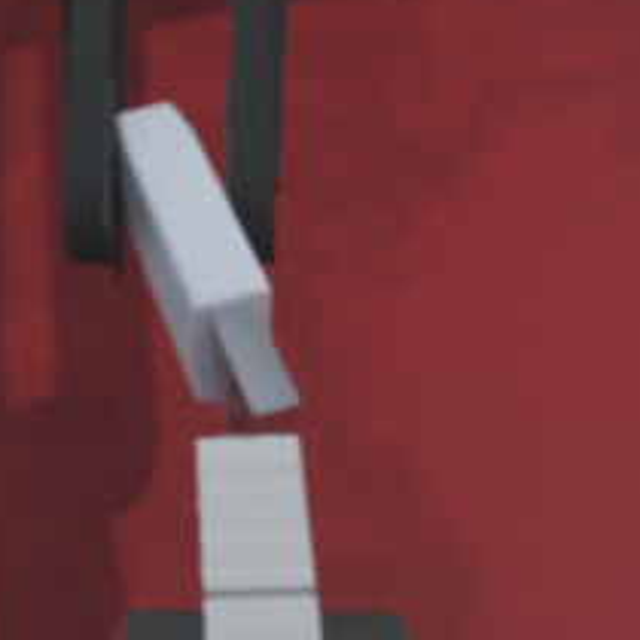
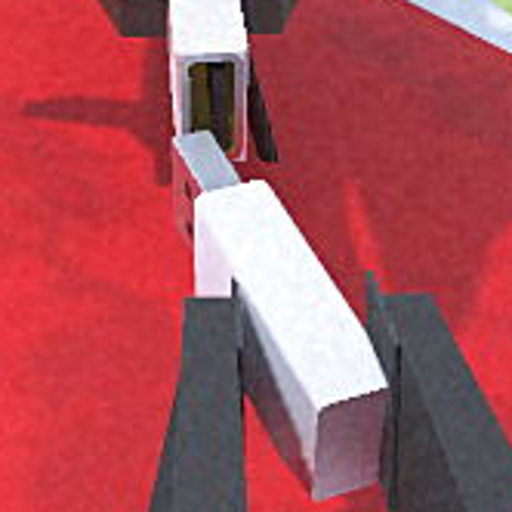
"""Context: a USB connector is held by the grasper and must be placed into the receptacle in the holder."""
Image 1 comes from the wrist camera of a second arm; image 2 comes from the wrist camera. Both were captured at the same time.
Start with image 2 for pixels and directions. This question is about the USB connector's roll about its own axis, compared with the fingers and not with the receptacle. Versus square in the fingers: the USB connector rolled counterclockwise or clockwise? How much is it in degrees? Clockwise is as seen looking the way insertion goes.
0 deg

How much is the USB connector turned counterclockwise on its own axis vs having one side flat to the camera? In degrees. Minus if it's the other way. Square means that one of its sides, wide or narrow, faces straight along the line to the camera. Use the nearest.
-23

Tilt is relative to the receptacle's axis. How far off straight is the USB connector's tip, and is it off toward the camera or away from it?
2°, toward the camera

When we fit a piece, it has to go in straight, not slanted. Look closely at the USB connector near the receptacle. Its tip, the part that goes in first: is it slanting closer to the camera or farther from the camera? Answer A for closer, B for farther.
A

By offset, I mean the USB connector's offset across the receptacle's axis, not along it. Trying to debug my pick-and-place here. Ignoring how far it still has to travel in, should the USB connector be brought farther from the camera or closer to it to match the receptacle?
Closer

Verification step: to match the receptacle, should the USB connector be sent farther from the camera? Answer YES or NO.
NO

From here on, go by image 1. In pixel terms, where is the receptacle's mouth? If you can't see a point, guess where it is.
(249,490)

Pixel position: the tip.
(278,449)

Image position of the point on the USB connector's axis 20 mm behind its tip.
(207,288)

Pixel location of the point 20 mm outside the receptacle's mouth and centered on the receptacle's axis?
(234,303)

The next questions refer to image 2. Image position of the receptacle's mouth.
(212,109)

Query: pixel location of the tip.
(190,175)

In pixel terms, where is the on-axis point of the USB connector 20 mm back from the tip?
(257,288)

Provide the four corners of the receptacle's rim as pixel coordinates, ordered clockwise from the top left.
(188,62), (234,60), (234,153), (190,155)

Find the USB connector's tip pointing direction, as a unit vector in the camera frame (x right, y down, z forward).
[-0.35, -0.60, 0.72]

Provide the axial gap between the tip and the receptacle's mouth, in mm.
6.7

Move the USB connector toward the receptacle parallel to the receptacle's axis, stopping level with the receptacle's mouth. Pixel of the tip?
(187,141)

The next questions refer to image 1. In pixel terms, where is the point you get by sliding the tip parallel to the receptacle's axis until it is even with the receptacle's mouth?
(285,518)

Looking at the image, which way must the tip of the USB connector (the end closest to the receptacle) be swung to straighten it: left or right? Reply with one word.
left
